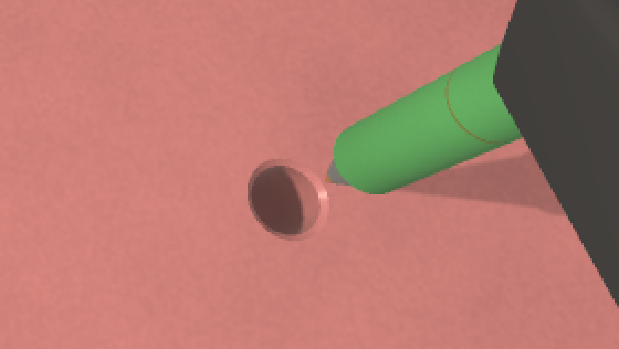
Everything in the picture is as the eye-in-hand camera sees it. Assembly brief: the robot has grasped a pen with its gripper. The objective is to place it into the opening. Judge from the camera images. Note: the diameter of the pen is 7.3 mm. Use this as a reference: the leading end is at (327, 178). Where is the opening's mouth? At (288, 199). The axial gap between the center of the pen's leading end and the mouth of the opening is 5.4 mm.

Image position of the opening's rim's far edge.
(317, 187)
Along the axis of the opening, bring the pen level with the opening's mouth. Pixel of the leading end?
(308, 186)
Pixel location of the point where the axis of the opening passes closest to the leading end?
(307, 191)
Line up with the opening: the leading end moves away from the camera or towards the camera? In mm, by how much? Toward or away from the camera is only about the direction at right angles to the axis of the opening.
2.9 mm towards
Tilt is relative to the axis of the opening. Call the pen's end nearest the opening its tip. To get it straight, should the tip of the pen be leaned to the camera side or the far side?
Lean it 4° to the camera side.
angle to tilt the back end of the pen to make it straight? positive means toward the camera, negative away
-4°
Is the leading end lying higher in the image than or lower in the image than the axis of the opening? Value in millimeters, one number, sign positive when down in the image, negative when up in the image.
-0.4
